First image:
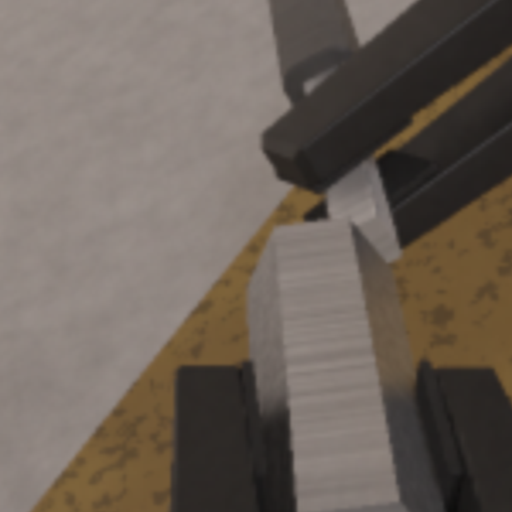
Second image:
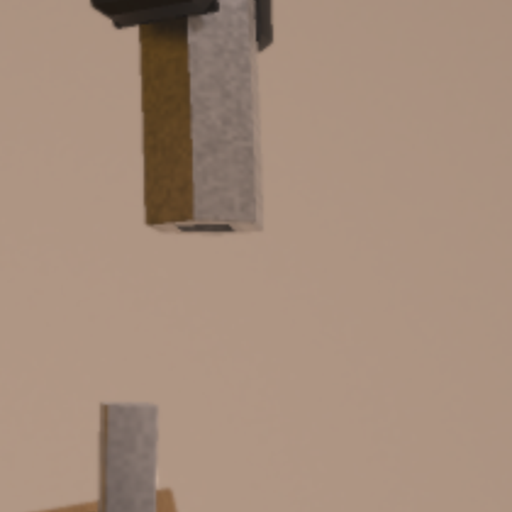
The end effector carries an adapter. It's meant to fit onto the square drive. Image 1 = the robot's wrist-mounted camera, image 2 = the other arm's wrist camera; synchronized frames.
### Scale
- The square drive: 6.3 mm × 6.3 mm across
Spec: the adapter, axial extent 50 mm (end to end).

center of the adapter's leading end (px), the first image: (319, 277)
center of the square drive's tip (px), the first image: (367, 247)
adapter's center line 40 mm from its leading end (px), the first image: (348, 502)
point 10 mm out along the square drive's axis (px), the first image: (376, 284)
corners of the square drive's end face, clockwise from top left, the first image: (332, 239), (378, 214), (402, 255), (357, 279)
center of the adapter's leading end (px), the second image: (205, 228)
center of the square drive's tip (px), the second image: (128, 403)
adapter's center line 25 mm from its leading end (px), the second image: (199, 36)
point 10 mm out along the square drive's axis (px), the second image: (129, 320)
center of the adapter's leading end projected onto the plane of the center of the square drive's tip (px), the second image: (203, 404)
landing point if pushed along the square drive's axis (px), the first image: (305, 195)
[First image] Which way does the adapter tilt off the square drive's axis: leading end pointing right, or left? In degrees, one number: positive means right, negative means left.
1
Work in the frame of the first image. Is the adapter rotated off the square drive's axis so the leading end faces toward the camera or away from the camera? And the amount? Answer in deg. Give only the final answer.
toward, 1°
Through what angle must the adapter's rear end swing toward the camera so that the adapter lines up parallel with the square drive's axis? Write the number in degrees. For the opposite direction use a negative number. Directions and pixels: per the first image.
1
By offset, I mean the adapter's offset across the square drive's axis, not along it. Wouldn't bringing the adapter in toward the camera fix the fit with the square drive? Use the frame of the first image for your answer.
No
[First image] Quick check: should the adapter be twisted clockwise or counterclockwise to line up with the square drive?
counterclockwise
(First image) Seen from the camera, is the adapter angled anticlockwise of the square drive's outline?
No
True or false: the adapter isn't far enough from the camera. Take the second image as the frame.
False
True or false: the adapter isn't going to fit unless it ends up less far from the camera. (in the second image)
True
